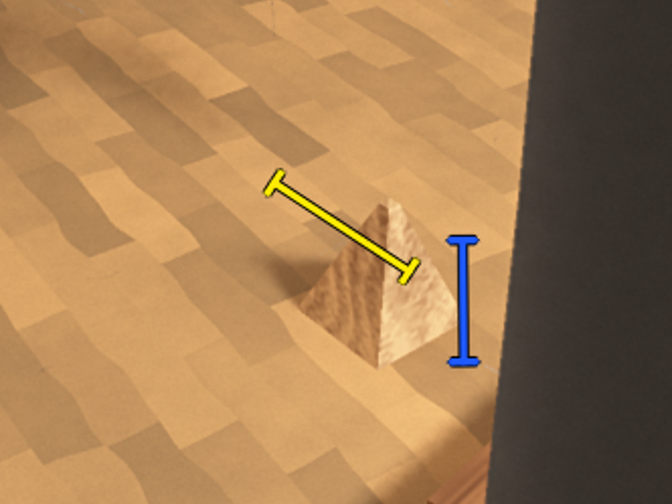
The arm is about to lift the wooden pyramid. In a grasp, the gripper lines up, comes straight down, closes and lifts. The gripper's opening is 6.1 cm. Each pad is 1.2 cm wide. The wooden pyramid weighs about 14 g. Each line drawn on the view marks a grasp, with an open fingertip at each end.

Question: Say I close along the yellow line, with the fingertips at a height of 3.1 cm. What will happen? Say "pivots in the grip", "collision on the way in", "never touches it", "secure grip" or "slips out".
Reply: secure grip
